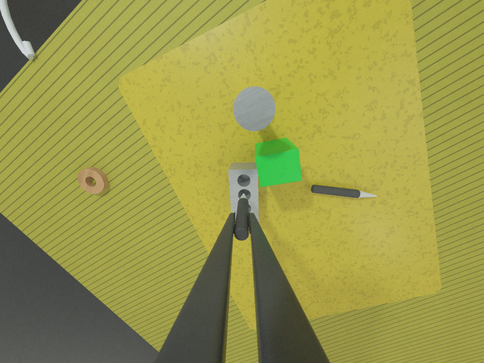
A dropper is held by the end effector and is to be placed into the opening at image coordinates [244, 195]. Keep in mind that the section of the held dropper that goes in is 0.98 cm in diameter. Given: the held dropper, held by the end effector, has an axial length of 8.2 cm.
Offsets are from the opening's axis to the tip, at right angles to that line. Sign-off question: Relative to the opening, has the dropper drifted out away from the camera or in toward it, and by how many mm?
In toward the camera, 8 mm
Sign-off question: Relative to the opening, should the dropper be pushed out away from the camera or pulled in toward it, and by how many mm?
Out away from the camera, 8 mm
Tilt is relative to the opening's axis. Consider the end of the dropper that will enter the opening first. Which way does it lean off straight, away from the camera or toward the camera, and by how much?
Away from the camera, 2.8°
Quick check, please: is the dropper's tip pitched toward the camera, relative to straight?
No
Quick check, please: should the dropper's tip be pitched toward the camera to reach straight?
Yes
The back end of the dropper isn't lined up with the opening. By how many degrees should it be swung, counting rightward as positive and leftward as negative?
-1.7°
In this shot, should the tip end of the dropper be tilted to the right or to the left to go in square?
It should be tilted to the right.
